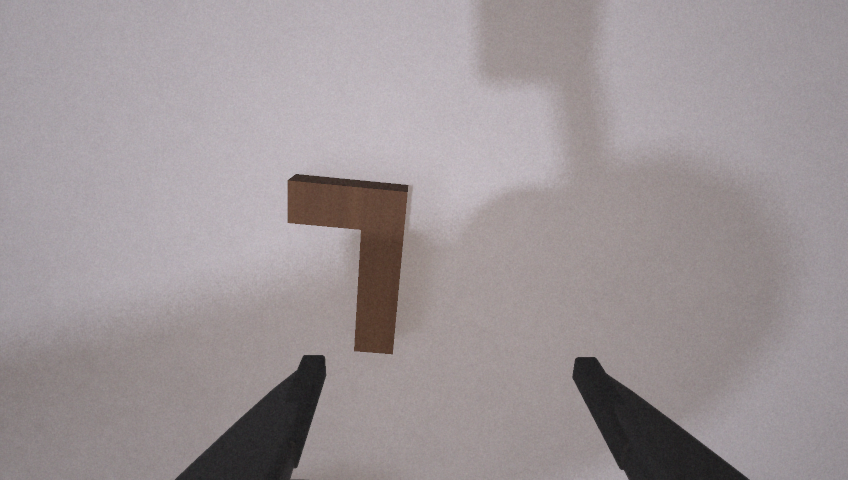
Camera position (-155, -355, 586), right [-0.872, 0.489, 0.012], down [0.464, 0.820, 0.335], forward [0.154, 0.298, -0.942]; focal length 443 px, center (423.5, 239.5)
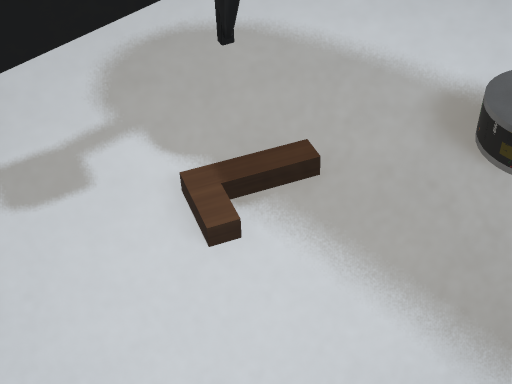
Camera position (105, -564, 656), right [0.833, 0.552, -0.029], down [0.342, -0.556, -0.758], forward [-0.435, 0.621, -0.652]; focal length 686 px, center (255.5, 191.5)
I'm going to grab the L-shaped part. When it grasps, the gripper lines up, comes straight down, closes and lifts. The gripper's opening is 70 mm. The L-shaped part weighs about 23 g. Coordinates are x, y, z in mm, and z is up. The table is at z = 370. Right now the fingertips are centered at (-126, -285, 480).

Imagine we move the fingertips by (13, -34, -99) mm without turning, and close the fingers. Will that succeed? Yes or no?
No

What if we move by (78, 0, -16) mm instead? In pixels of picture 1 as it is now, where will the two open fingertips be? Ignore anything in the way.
(143, 433) and (348, 434)

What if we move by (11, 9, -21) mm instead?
(324, 361) and (531, 363)
